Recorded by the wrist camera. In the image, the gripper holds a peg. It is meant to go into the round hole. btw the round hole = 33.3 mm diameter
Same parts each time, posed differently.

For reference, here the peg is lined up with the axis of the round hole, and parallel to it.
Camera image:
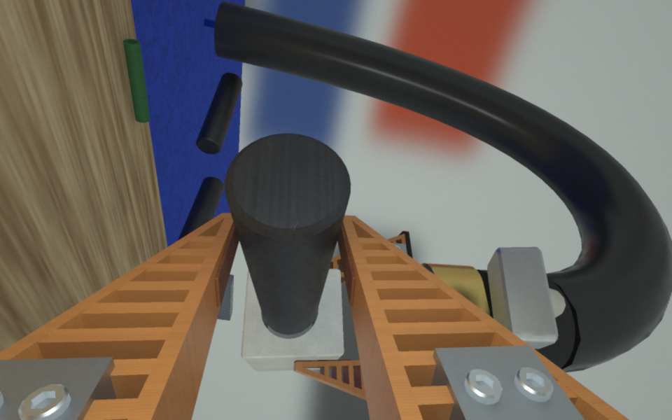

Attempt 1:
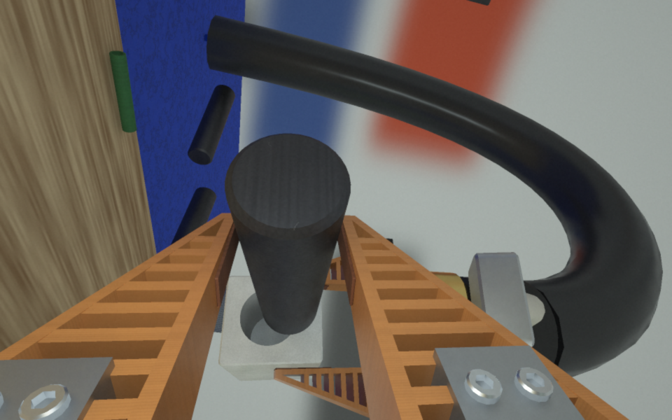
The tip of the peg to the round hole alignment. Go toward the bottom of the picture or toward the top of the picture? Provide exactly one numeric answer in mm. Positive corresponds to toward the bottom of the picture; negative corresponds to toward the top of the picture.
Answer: 3.4
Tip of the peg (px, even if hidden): (289, 306)
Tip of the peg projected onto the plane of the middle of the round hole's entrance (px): (289, 310)
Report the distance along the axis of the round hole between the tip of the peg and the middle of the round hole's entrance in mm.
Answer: Hard to tell from nearly end-on: roughly 0 to 17 mm. A look from the side would help.

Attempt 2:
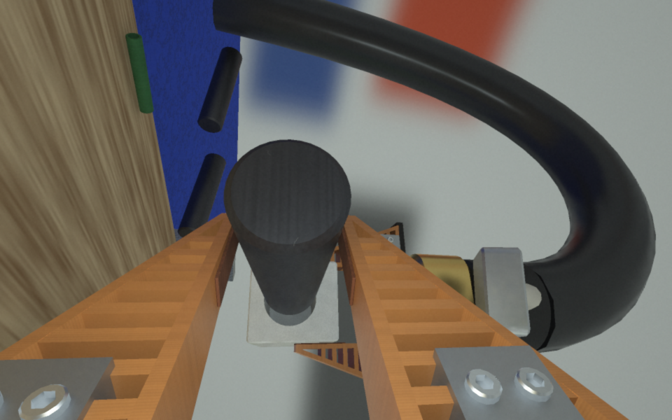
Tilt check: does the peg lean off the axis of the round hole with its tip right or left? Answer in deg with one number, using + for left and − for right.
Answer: 0
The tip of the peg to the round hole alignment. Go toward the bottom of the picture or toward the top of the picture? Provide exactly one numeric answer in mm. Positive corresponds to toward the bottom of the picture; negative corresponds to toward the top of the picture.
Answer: 3.0
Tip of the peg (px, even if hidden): (290, 287)
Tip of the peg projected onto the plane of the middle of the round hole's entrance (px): (290, 294)
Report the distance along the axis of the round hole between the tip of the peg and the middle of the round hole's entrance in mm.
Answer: Hard to tell from nearly end-on: roughly 7 to 33 mm. A look from the side would help.

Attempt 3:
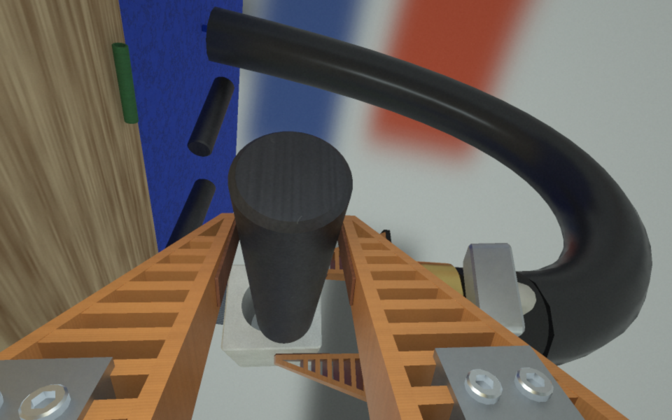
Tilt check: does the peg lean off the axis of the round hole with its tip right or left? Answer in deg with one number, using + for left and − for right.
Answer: 1
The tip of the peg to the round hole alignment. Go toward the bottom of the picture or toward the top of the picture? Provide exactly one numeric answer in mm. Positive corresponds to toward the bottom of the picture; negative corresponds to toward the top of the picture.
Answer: -9.6
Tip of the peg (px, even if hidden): (285, 315)
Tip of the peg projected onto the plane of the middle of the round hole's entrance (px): (285, 319)
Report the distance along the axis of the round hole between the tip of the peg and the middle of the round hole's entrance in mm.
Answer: Hard to tell from nearly end-on: roughly 0 to 20 mm. A look from the side would help.

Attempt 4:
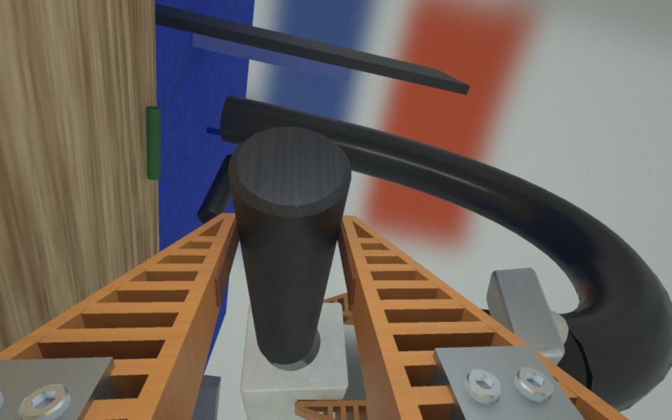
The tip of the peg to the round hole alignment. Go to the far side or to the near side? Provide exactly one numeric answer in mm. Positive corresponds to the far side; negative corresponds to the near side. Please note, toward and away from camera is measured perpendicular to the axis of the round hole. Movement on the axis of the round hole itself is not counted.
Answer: 1.5
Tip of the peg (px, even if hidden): (286, 335)
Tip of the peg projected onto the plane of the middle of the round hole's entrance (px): (285, 343)
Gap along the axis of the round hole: 10.7 mm

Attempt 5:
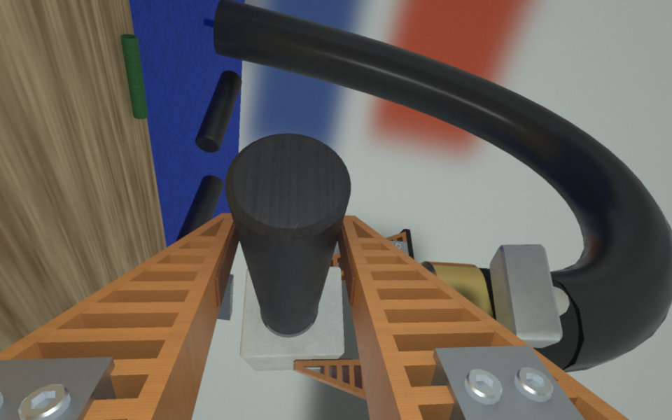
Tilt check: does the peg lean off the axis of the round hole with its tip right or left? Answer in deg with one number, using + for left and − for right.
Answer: 0
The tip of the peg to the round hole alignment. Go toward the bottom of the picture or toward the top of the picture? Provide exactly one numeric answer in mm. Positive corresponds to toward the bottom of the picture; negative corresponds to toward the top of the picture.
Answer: 0.0
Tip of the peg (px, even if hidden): (289, 306)
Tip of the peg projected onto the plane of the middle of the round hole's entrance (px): (289, 307)
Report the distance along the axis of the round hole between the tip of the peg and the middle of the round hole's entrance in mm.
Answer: Hard to tell from nearly end-on: roughly 0 to 9 mm. A look from the side would help.

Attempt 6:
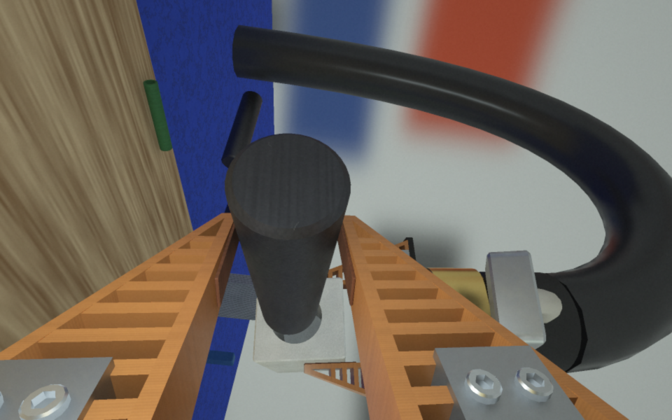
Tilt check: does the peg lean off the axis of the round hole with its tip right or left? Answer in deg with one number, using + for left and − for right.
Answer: 7
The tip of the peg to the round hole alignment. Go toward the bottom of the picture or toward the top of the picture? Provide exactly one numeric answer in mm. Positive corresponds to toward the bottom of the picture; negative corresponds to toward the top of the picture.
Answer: -0.4
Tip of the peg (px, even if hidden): (289, 306)
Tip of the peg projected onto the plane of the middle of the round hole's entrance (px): (295, 317)
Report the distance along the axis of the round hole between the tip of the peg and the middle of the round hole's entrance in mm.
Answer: Hard to tell from nearly end-on: roughly 11 to 37 mm. A look from the side would help.

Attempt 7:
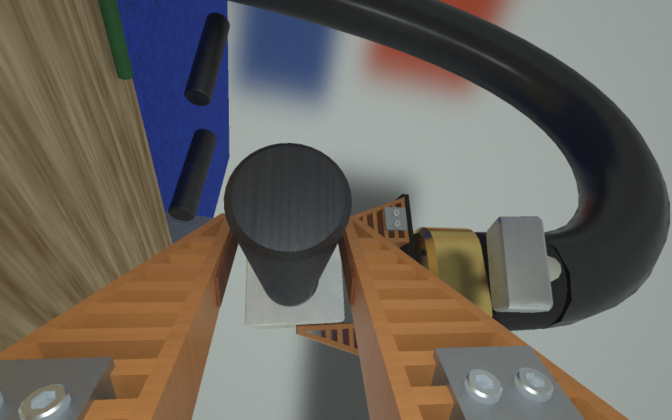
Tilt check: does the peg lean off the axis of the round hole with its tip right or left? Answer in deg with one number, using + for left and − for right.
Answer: 0
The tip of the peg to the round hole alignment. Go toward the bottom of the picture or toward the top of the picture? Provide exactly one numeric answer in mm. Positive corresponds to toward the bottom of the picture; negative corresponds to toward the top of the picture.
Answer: -0.6
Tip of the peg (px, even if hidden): (289, 278)
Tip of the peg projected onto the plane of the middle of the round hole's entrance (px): (289, 278)
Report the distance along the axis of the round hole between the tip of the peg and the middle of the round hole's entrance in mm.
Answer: Hard to tell from nearly end-on: roughly 0 to 8 mm. A look from the side would help.
